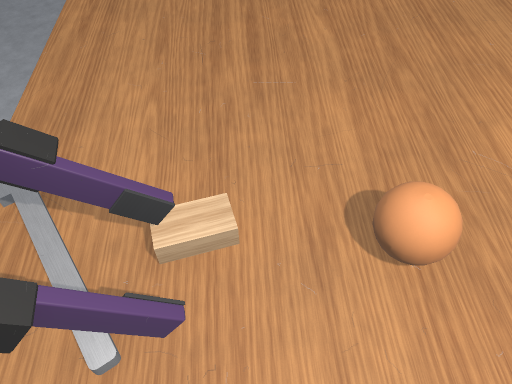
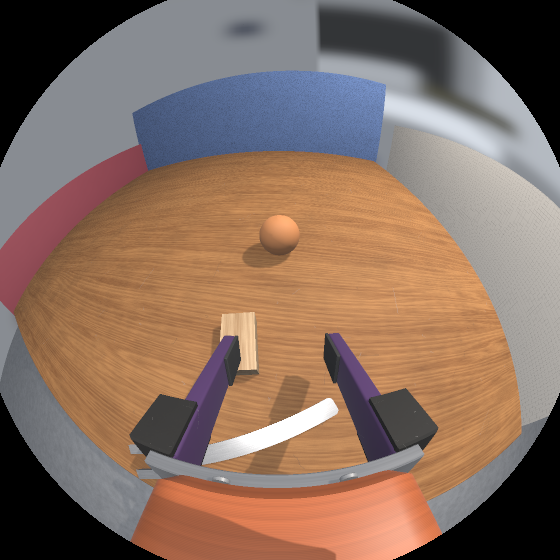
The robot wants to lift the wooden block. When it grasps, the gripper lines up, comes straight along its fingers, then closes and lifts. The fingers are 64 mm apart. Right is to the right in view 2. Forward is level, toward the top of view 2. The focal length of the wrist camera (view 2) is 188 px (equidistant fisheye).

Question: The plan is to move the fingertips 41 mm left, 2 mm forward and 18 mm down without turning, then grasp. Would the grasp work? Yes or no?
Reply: Yes

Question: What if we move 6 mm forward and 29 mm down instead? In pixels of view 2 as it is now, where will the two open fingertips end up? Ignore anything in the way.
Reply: [246, 352] and [317, 350]

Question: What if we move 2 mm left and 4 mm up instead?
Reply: [236, 345] and [322, 344]

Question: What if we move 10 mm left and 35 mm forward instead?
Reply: [233, 309] and [308, 308]

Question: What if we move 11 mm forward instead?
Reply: [241, 335] and [322, 333]

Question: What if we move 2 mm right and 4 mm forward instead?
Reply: [242, 343] and [325, 341]

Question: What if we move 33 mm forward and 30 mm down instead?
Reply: [249, 327] and [314, 325]
